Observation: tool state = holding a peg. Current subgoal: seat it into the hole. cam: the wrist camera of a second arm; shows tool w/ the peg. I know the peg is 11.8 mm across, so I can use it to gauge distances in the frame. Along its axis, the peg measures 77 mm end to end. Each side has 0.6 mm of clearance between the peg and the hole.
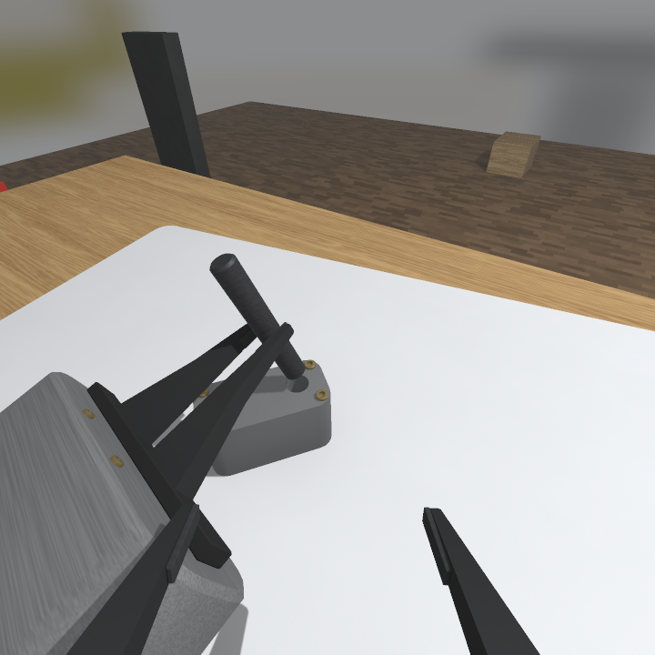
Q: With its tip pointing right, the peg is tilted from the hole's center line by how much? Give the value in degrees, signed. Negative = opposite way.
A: +18.4
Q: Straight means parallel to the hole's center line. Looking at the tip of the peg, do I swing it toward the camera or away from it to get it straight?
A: Toward
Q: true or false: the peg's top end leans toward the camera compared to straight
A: true
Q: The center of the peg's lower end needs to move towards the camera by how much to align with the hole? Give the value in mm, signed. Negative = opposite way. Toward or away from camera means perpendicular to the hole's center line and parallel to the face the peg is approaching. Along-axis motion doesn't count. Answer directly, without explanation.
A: 0.0
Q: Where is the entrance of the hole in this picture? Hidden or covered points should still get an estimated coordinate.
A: (297, 383)
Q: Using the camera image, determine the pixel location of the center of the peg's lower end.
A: (295, 371)
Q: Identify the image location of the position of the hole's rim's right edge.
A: (308, 381)
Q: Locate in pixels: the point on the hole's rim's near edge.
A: (298, 392)
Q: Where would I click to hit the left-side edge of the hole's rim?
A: (285, 385)
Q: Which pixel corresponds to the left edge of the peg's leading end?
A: (287, 374)
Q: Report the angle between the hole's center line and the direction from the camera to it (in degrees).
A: 40.4
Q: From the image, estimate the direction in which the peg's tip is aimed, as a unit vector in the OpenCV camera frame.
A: [0.32, 0.66, 0.68]
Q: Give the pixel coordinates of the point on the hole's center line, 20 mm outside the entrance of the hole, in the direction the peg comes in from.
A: (294, 358)
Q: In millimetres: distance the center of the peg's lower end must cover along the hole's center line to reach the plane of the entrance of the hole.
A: 9.7 mm
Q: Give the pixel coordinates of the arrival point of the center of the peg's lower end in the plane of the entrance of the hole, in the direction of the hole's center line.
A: (297, 383)
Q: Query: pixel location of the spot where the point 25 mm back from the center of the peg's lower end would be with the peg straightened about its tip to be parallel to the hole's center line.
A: (291, 337)
